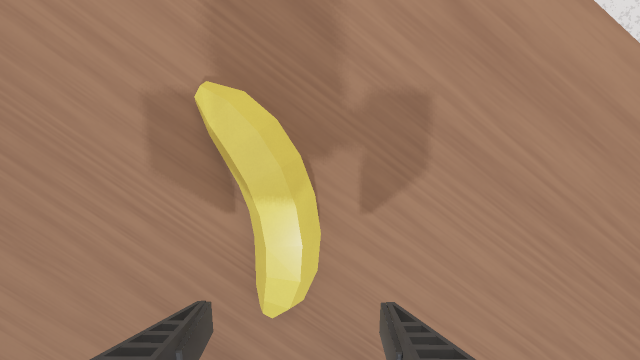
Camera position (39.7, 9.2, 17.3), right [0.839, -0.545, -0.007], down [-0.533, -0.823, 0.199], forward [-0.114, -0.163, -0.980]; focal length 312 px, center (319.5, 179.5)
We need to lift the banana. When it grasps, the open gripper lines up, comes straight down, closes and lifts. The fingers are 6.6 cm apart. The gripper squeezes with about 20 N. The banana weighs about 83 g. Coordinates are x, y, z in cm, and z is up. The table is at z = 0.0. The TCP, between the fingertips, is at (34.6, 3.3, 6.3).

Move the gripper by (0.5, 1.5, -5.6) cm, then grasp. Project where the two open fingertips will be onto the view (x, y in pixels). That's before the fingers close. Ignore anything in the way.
(237, 229) and (354, 230)

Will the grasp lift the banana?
Yes.
